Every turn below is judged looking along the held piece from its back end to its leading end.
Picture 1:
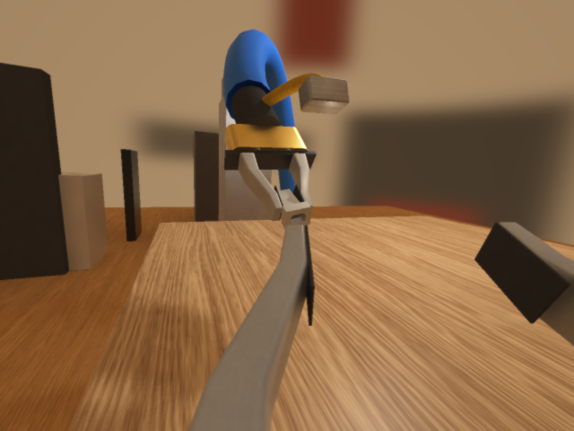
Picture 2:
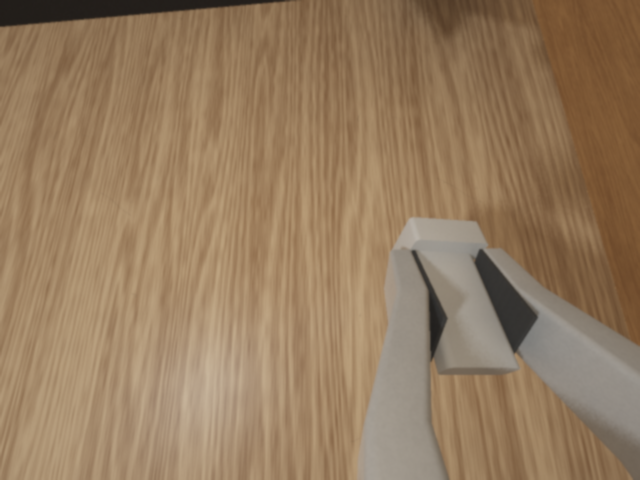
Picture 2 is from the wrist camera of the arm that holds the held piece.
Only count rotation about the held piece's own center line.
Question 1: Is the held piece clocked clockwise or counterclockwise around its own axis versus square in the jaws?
clockwise
